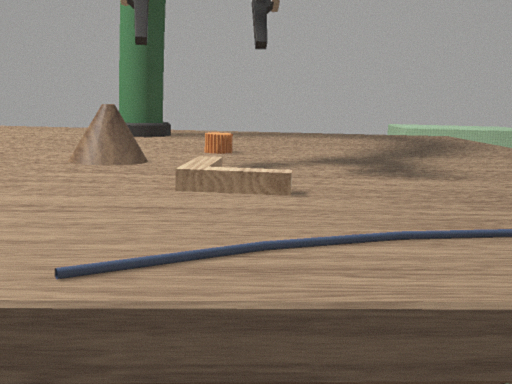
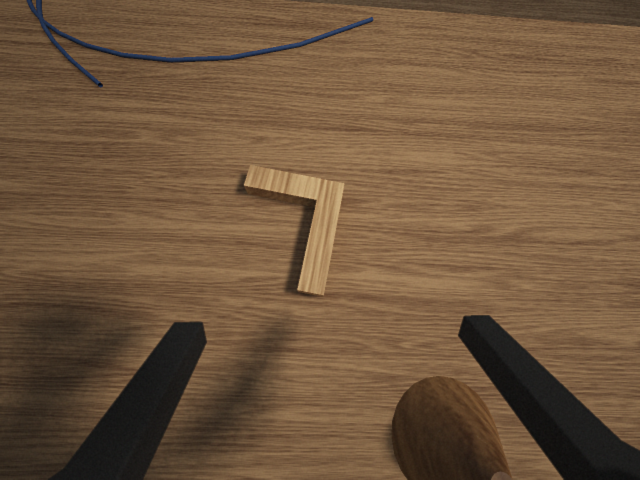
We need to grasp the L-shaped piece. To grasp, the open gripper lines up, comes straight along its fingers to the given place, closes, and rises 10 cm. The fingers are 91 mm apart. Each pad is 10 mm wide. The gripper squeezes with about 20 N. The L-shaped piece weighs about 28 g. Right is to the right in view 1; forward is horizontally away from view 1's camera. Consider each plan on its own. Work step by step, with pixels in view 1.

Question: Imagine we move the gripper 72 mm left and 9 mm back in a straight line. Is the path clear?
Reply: Path of the gripper's tip: (201, 43) to (113, 39)
Height above the table: 109 mm to 109 mm
Nothing is in the way.
Answer: Yes

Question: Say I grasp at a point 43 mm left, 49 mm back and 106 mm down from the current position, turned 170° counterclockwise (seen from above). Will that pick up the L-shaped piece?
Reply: Open fingertips: (84, 171) and (198, 175)
Their height above the table: 3 mm
Way in: a finger hits the L-shaped piece at (196, 162).
Answer: No.

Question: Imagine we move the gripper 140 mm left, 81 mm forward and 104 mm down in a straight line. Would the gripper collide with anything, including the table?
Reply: Path of the gripper's tip: (201, 43) to (65, 153)
Height above the table: 109 mm to 5 mm
After 158 mm, a finger hits the cone at (134, 139).
Answer: Yes

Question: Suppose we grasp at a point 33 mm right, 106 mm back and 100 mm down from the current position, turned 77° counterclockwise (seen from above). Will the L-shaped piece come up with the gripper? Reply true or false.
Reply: Open fingertips: (225, 188) and (242, 171)
Their height above the table: 9 mm
Way in: clear.
The fingers overlap it by 13 mm from their tips.
Width at the pads: 19 mm
Once gripped, the pads press on it head-on.
Weight: about 28 g
Center of mass: (218, 175)
The pads can hold that.
Answer: true

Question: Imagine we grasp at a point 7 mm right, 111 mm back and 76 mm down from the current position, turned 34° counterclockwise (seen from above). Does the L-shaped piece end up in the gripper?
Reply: Open fingertips: (139, 147) and (246, 142)
Their height above the table: 33 mm
Way in: clear.
Between the pads: nothing. They close 18 mm short of it.
Answer: No
